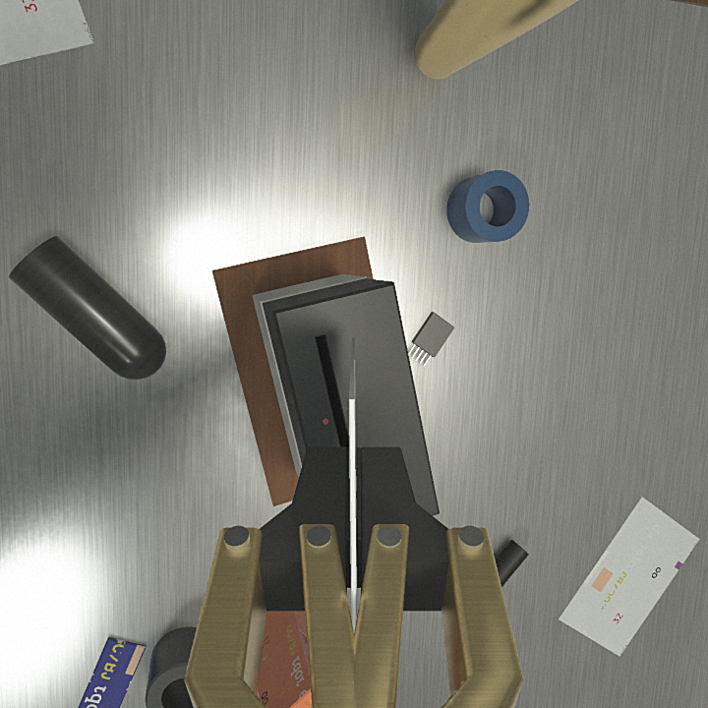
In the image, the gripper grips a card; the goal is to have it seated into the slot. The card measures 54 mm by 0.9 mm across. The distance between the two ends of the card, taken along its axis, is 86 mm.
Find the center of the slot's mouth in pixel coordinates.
(338, 417)
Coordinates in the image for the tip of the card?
(354, 423)
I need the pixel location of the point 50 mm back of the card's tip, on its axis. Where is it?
(353, 480)
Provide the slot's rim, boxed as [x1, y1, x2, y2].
[315, 335, 360, 494]
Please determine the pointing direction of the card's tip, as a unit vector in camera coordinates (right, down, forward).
[0.00, -0.14, 0.99]
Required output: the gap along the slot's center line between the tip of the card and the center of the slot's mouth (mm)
12.9 mm
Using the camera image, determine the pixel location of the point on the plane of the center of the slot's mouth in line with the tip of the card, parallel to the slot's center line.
(344, 412)
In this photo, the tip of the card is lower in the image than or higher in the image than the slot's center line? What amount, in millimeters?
higher, 1.4 mm
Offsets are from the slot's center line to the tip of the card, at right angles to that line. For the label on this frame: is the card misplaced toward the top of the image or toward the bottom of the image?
Top
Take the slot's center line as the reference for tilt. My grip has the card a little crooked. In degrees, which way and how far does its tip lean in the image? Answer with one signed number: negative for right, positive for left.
-14°
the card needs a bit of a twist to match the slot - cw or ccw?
ccw
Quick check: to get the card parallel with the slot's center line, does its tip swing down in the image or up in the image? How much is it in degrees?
up, 1°
